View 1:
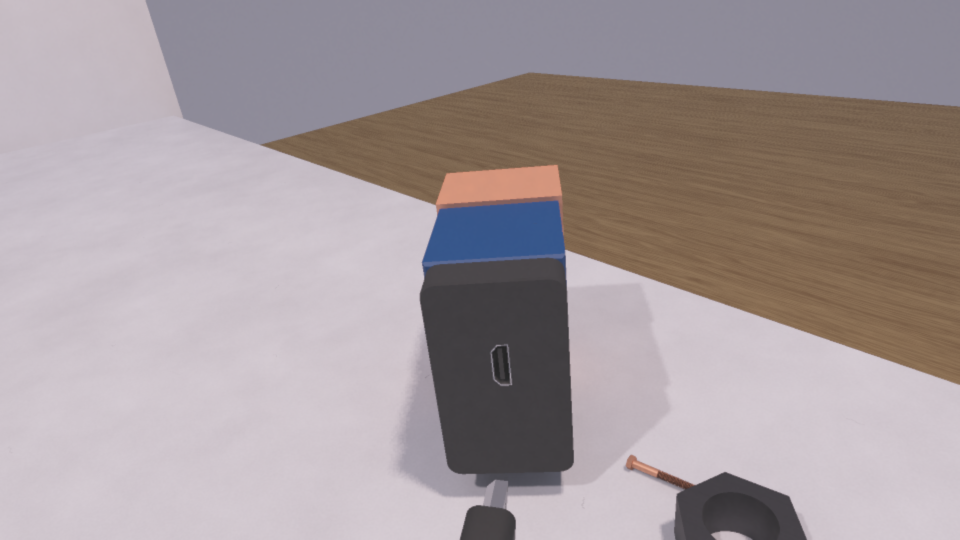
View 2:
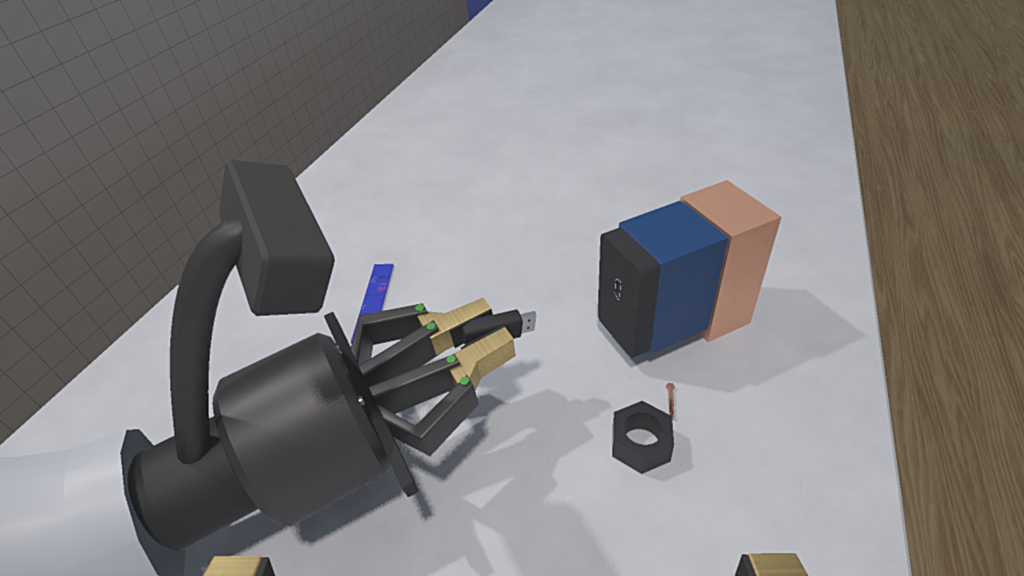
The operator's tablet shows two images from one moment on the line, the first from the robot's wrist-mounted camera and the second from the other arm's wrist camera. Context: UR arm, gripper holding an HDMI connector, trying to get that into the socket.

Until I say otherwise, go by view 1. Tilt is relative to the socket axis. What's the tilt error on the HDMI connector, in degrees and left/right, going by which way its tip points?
6.0° right
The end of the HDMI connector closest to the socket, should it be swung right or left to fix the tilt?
It should be swung left.
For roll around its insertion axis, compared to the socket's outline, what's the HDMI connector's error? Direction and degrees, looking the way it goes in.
Clockwise 6.1°
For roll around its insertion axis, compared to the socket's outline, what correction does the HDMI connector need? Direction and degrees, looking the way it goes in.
Counterclockwise 6.1°
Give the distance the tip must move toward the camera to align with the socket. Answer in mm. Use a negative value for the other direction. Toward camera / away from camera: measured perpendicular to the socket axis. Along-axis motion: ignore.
-4
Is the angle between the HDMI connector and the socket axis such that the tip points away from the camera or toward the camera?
away
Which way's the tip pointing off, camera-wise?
Away from the camera.
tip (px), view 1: [496, 504]
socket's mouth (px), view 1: [501, 365]
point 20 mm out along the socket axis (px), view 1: [498, 409]
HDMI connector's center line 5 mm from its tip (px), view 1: [493, 522]
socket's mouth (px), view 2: [617, 288]
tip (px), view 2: [534, 319]
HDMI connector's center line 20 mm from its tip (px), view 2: [500, 327]
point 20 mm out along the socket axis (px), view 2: [588, 300]
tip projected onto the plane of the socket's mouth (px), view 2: [619, 285]
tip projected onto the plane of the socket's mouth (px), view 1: [504, 355]
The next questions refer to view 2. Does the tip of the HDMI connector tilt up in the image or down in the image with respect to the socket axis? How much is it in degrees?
7.9° down
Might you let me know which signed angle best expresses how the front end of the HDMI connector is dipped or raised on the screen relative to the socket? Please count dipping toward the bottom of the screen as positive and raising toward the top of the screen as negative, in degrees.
+7.9°
